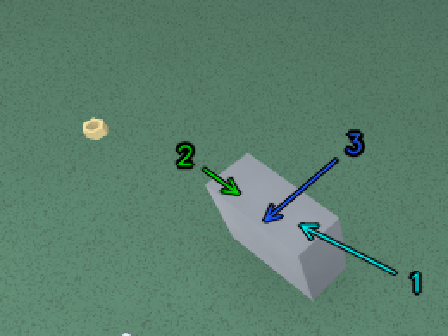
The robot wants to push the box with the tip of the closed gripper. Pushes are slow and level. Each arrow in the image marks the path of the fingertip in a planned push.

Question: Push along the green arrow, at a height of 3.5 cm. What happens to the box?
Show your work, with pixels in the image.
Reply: The push goes from (204, 169) to (237, 193).
In the image, it goes mostly right.
The center of mass is at (281, 228). Projected to the push's height, it's at (277, 219).
The push's line passes through the center of mass.
Pushing right, through the center of mass, slides it with almost no turn.
Answer: It slides along with almost no turn.
